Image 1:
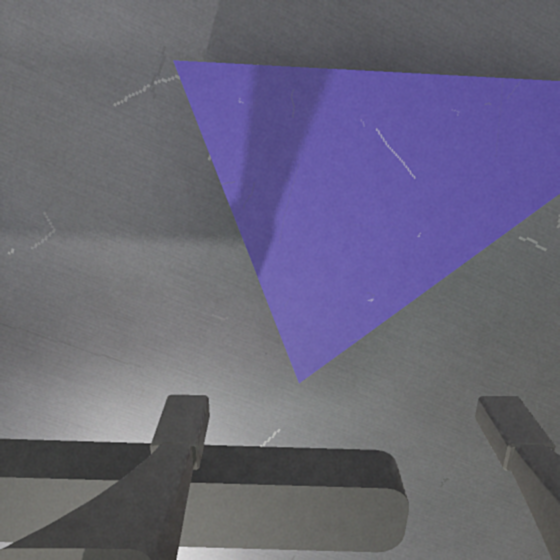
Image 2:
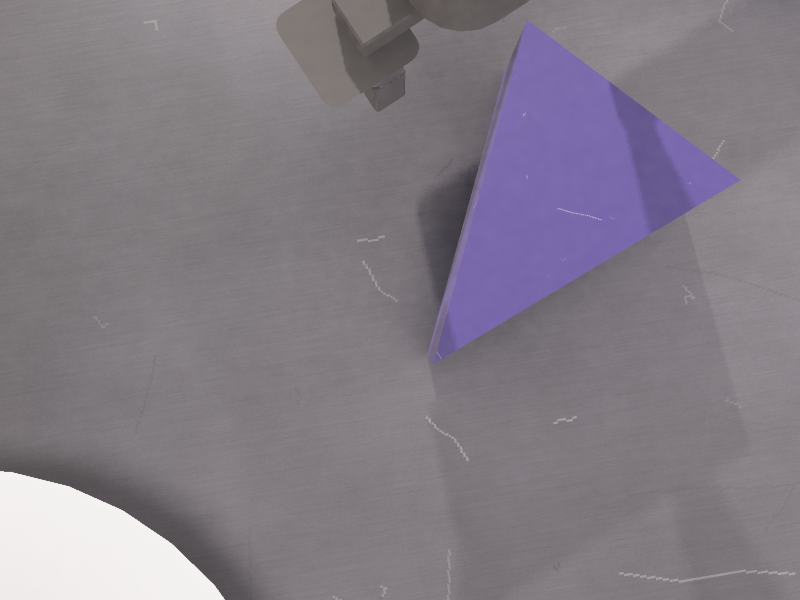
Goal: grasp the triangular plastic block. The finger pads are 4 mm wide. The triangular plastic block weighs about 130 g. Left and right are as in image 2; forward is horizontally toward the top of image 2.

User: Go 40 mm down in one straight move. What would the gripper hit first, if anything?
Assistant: Nothing
